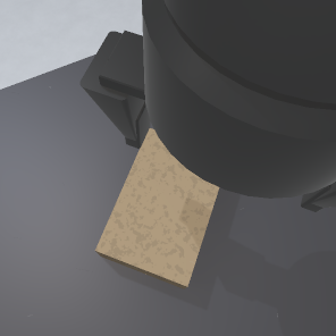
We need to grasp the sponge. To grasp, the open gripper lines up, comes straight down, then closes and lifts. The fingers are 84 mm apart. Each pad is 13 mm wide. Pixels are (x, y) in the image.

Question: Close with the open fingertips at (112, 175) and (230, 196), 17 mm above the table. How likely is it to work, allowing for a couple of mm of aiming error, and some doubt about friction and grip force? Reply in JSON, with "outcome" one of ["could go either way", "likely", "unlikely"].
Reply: {"outcome": "likely"}
